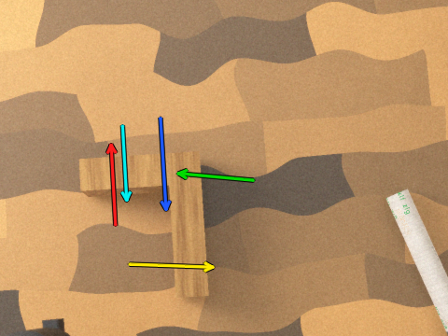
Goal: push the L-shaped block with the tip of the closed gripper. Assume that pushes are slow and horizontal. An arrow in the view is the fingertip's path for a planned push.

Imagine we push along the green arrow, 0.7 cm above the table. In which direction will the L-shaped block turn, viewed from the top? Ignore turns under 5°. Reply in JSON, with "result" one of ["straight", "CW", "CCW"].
{"result": "CCW"}
